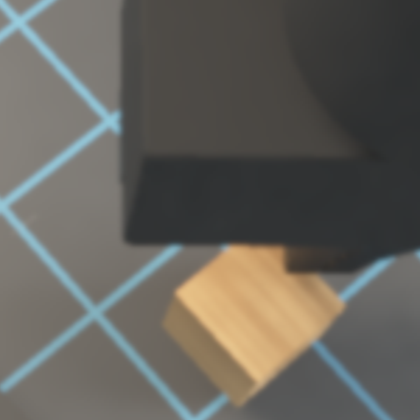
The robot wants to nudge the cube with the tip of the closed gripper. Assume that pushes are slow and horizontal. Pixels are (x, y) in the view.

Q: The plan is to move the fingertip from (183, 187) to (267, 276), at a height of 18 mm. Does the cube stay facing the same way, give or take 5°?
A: No
